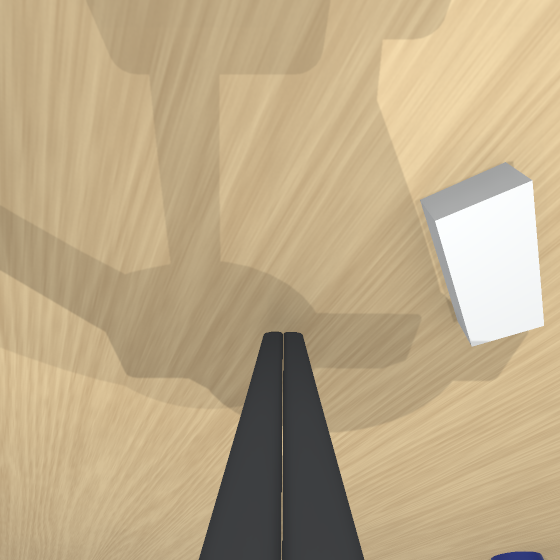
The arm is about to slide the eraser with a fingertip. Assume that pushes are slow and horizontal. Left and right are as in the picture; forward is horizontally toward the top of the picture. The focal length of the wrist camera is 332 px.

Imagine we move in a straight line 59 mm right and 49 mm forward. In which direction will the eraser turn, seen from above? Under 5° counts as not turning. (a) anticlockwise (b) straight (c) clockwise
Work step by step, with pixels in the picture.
The push goes from [283, 338] to [501, 220].
In the picture, it goes mostly right.
The center of mass is at [486, 267].
The push's line passes above the center of mass.
Pushing right, above the center of mass, turns it clockwise.
Answer: c
